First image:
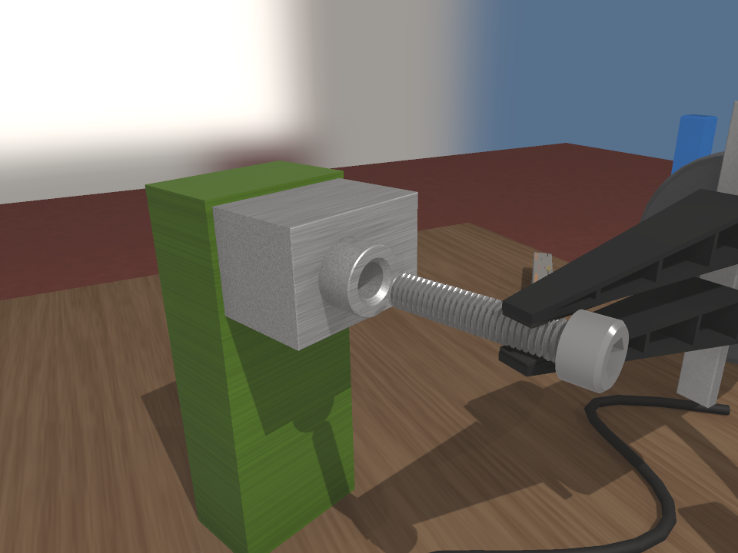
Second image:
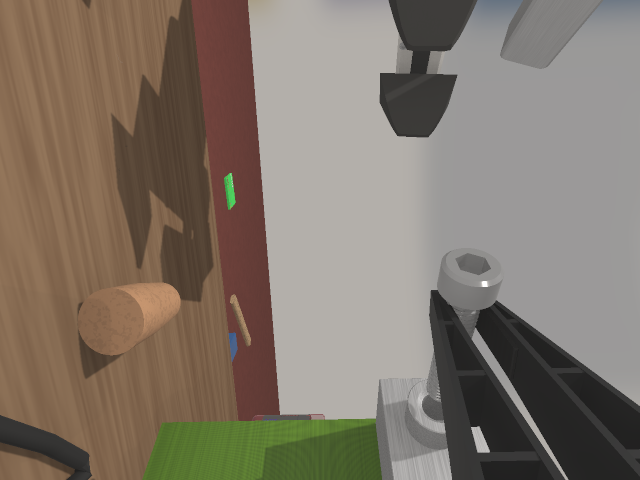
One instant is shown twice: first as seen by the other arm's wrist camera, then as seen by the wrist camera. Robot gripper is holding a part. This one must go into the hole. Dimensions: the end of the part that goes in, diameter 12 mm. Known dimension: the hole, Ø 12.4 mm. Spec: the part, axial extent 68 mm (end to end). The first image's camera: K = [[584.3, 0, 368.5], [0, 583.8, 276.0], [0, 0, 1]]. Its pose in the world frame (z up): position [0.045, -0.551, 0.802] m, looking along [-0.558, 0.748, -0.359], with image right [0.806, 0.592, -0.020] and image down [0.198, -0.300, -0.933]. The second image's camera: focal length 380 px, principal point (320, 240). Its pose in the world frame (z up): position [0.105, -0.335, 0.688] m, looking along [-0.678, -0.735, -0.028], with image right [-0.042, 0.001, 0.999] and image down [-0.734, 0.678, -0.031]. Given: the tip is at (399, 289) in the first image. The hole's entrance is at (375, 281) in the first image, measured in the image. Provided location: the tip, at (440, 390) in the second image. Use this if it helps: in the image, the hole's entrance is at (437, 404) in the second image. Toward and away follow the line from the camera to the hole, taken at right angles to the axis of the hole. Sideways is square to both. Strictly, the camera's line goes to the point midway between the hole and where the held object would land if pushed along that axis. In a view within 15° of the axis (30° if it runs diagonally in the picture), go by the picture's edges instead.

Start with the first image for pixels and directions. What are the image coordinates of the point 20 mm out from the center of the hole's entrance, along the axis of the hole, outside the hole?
(423, 297)

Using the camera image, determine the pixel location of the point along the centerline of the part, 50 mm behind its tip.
(546, 336)

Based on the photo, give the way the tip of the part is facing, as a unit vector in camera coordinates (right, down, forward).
[-0.73, -0.23, 0.64]

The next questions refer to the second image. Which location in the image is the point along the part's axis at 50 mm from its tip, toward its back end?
(462, 304)

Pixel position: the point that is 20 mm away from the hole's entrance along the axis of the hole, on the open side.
(444, 376)

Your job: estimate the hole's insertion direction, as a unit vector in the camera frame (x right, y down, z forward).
[0.04, 0.81, 0.59]

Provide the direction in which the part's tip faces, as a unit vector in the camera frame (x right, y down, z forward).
[0.04, 0.81, 0.59]

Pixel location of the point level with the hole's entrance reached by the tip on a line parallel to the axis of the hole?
(437, 404)

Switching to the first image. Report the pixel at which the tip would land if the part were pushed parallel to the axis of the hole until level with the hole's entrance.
(375, 282)

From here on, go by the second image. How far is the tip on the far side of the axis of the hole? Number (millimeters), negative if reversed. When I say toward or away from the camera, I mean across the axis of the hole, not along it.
0.0

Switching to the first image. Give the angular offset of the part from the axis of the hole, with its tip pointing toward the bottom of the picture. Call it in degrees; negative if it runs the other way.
0

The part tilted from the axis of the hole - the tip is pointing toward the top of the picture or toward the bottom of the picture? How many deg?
0°
